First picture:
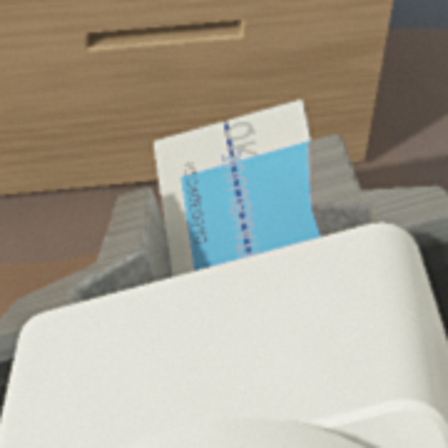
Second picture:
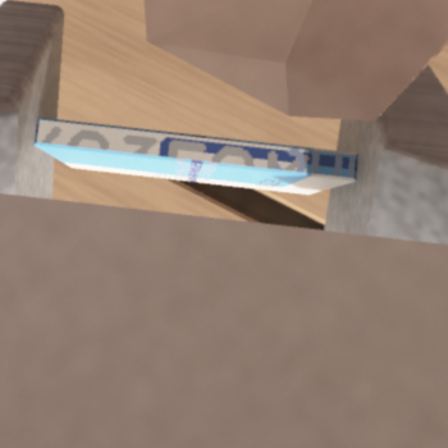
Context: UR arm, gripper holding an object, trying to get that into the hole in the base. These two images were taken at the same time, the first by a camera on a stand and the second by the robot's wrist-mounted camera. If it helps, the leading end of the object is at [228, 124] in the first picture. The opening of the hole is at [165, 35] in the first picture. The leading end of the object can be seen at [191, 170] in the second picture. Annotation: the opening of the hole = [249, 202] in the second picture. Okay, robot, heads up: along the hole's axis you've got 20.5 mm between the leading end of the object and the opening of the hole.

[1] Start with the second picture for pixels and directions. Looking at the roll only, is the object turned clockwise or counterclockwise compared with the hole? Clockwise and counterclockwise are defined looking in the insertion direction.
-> Counterclockwise
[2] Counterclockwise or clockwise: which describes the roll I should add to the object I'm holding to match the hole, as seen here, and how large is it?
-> Clockwise, 20°.
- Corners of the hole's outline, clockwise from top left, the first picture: [89, 34], [242, 21], [240, 36], [88, 49]
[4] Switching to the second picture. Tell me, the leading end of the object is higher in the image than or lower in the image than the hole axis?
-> Higher
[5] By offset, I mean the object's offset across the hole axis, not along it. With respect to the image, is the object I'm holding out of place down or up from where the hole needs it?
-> up
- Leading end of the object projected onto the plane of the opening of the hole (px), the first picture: [204, 32]
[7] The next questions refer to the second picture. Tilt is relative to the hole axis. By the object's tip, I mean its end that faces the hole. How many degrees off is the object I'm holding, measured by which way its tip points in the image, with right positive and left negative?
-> -4°
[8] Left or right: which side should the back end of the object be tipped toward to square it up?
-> Left
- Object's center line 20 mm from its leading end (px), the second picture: [193, 158]
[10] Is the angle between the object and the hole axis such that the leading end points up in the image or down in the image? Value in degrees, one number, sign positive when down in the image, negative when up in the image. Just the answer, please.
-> +1
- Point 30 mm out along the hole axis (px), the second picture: [246, 199]
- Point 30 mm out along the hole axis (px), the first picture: [199, 173]
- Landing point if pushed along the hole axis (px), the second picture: [201, 176]
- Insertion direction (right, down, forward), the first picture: [-0.15, -0.70, 0.70]
